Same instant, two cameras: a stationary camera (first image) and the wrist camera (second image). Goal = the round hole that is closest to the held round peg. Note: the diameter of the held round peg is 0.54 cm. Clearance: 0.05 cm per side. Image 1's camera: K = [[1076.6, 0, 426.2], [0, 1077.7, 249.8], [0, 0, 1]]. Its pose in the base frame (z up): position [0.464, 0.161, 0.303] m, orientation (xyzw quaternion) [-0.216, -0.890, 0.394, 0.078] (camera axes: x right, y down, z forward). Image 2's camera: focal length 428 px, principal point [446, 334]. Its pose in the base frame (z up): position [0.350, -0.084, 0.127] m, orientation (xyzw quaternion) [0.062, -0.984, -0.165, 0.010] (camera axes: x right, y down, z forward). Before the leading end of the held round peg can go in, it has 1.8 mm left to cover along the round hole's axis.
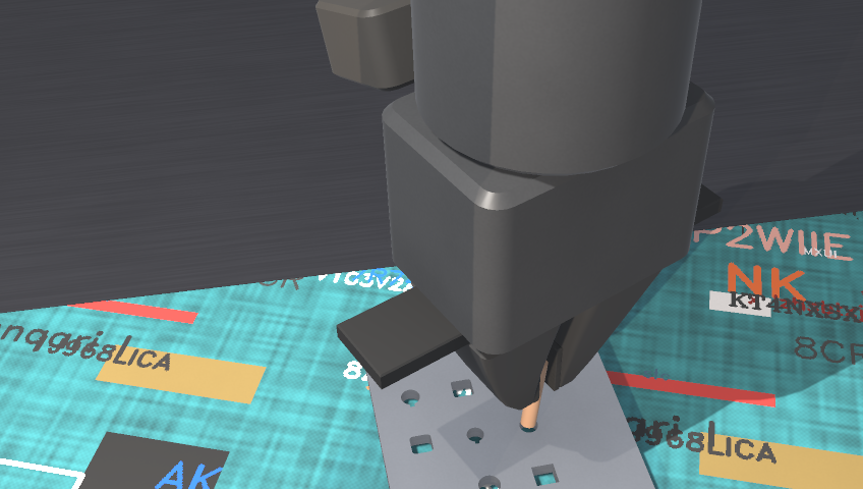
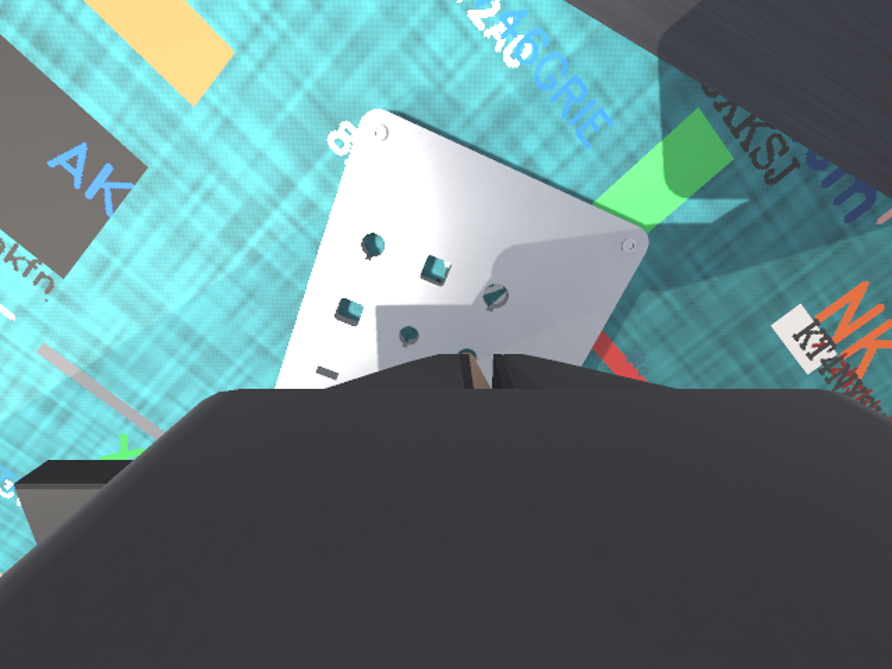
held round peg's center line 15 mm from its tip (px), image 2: [476, 381]
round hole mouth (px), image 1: [528, 425]
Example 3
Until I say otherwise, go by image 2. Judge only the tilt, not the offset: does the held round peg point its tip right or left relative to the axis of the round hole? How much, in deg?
left, 8 degrees
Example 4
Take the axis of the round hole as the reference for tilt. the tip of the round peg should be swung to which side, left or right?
right
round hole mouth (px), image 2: [466, 358]
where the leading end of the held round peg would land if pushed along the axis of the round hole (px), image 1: [528, 425]
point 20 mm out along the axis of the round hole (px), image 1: [530, 387]
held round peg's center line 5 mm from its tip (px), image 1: [530, 412]
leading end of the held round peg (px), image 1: [528, 422]
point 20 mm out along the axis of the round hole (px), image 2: [470, 387]
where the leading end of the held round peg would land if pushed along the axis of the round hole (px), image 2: [465, 358]
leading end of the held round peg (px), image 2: [466, 360]
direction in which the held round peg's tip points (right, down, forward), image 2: [-0.13, -0.32, 0.94]
